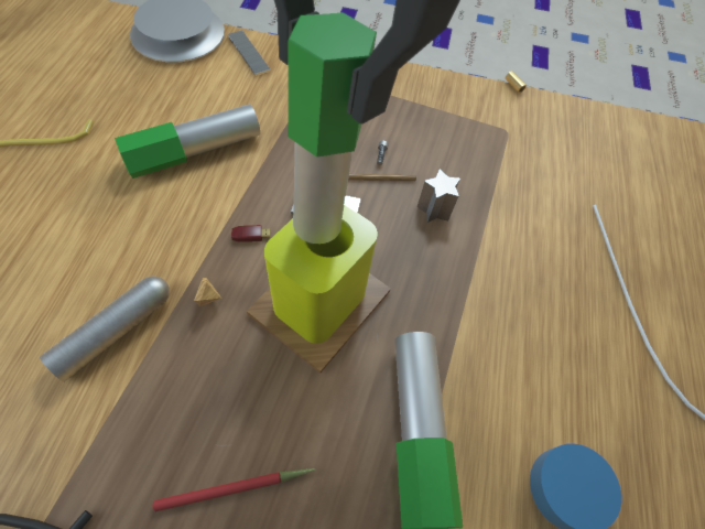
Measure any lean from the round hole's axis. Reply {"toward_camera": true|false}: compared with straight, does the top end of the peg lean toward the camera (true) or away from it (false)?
{"toward_camera": false}
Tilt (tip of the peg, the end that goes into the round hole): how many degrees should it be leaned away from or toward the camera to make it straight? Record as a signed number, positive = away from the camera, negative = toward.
4.4°
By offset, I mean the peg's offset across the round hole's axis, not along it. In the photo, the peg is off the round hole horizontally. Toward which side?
The left side
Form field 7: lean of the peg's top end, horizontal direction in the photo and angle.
Right, 2.7°
